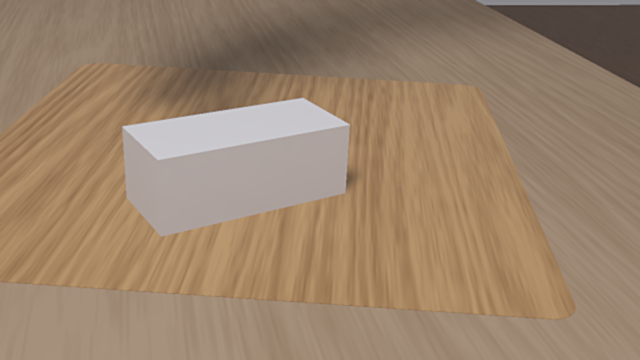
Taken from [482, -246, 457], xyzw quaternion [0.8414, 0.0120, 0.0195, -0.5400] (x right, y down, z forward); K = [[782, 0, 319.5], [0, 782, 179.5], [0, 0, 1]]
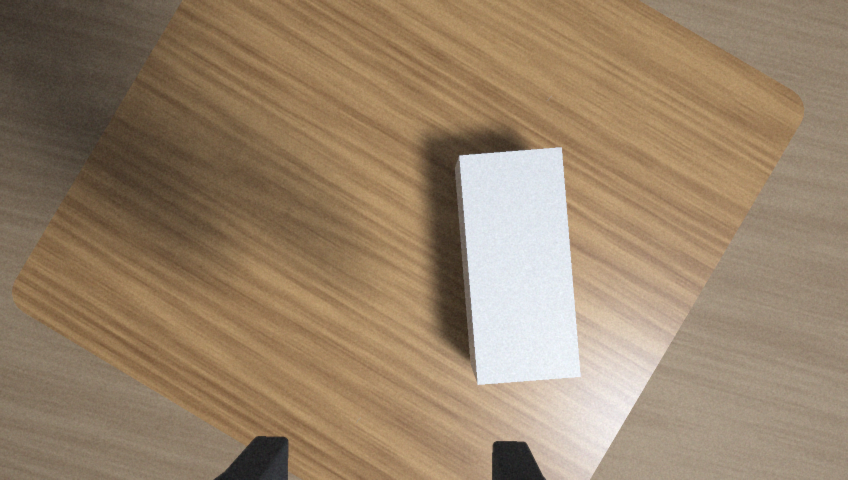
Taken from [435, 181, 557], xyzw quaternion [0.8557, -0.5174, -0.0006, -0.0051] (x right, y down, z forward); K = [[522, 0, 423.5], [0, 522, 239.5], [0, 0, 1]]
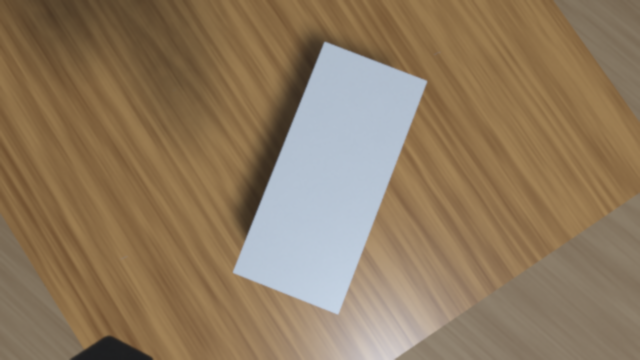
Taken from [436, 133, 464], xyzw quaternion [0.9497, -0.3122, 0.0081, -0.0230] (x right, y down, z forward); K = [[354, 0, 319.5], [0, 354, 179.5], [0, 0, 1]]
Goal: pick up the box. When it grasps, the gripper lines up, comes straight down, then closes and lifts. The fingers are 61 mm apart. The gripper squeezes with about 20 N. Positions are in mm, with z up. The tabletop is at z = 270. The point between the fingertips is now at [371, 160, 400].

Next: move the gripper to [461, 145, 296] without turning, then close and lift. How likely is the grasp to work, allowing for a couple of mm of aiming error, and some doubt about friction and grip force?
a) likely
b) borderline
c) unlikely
a
